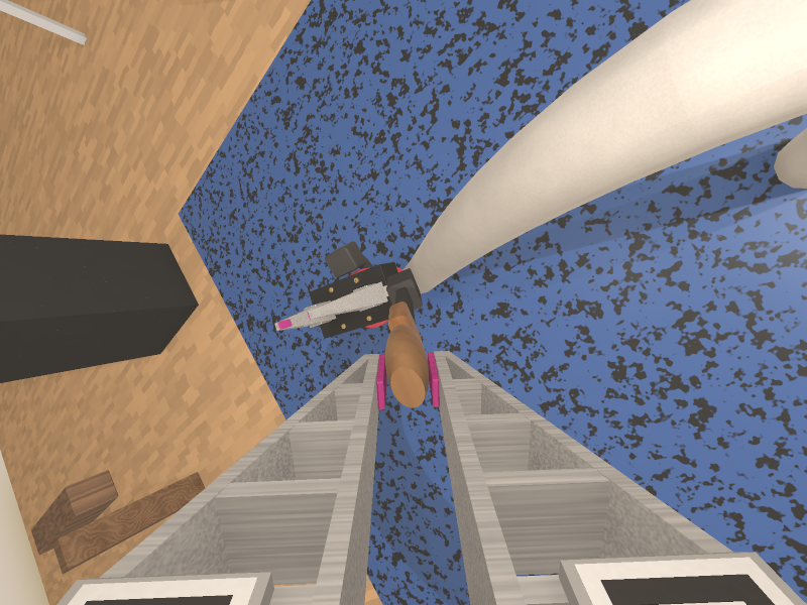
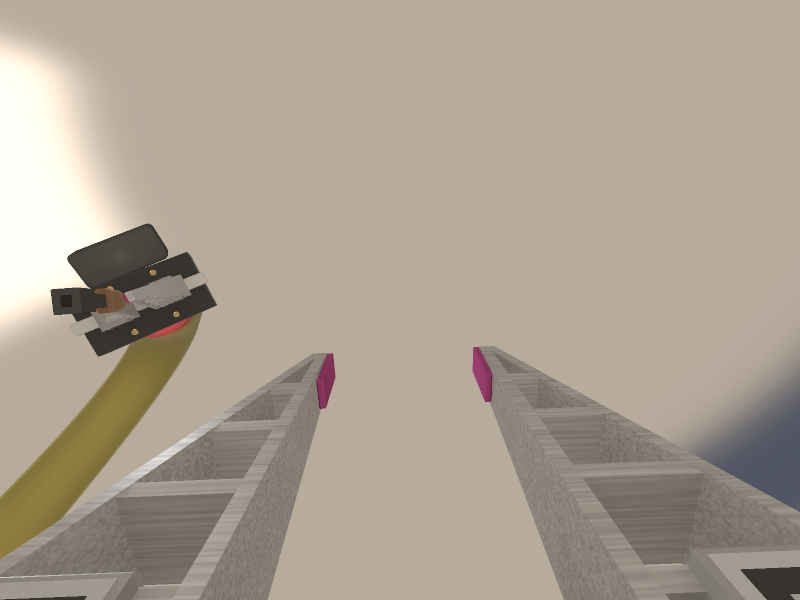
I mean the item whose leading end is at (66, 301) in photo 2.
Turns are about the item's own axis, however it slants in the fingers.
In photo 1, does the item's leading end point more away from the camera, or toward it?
Away
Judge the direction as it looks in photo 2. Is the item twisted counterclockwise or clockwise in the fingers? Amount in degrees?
Clockwise, 20.1 degrees
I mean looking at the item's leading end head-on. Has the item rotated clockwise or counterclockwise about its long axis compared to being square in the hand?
Clockwise
